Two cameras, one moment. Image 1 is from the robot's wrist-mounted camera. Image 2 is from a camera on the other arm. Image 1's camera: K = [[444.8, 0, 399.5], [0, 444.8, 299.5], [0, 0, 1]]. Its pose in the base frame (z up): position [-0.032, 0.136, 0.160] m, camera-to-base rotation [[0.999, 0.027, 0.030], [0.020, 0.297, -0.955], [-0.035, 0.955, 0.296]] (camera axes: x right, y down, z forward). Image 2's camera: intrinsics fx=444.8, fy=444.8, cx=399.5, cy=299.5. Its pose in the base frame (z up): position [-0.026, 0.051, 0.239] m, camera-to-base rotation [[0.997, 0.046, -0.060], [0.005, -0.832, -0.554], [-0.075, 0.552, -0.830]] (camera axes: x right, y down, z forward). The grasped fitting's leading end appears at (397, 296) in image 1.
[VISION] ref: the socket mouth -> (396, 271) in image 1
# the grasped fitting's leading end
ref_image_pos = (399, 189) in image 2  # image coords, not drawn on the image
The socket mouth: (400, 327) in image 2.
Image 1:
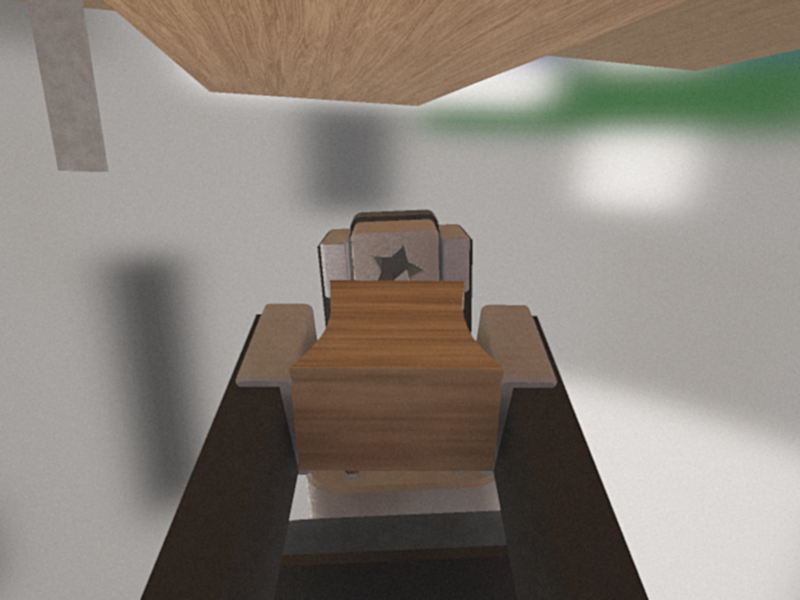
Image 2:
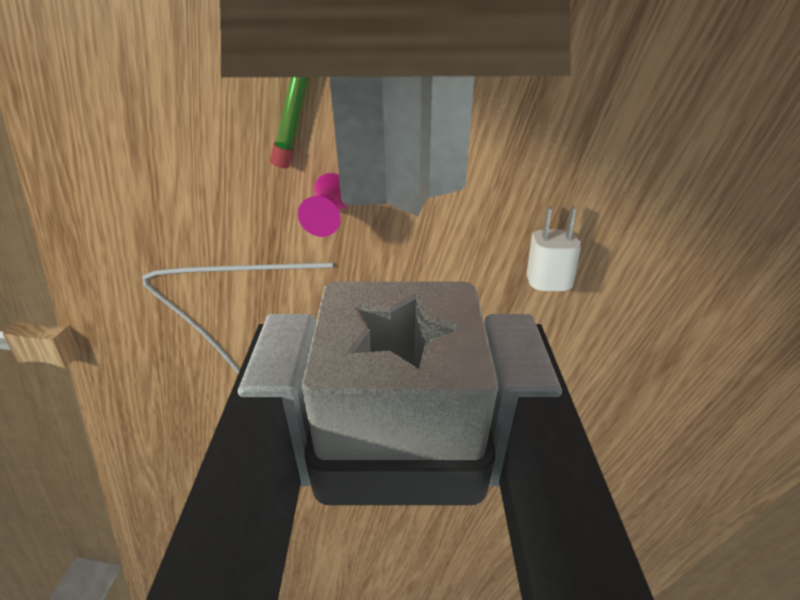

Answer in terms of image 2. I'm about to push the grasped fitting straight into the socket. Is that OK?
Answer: Not yet. Roll the grasped fitting 2.7 deg counterclockwise, as seen from its back end. Then guide it straight in.
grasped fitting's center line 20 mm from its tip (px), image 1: (396, 331)
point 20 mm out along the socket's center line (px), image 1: (397, 296)
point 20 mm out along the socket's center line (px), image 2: (400, 193)
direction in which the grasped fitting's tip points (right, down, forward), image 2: [0.01, 0.79, 0.61]
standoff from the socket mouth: 20.4 mm
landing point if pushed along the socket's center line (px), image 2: (399, 327)
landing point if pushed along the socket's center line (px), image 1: (396, 271)
